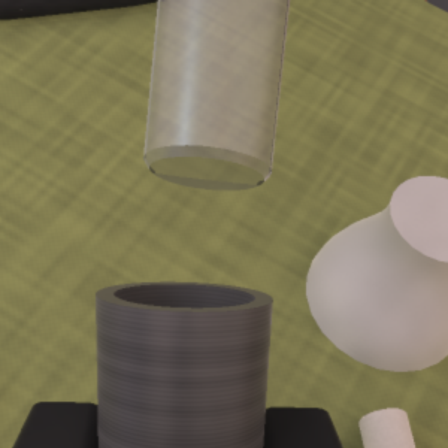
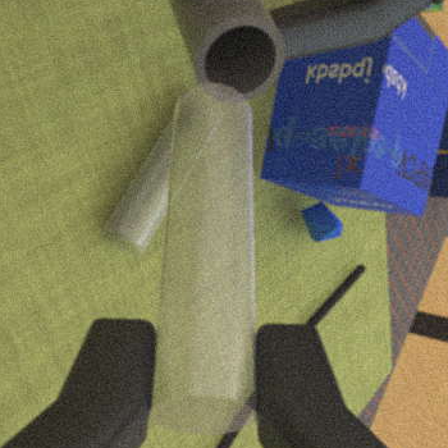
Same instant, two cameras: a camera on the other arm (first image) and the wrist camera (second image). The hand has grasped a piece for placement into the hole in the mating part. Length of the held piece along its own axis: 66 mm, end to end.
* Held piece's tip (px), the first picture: (206, 175)
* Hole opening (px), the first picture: (184, 294)
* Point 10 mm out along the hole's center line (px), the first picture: (186, 205)
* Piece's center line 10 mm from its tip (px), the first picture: (215, 91)
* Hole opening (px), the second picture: (240, 62)
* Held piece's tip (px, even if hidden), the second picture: (213, 112)
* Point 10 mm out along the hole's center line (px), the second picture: (252, 89)
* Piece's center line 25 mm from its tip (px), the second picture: (210, 203)
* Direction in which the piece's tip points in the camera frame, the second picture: [-0.01, -0.86, 0.51]
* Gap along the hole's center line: 13.3 mm
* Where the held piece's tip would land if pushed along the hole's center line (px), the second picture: (199, 74)
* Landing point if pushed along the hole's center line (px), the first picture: (203, 283)
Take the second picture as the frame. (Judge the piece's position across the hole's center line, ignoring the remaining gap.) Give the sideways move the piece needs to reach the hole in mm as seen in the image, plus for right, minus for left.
+9.4 mm
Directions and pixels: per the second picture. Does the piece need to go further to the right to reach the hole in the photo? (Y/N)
Y
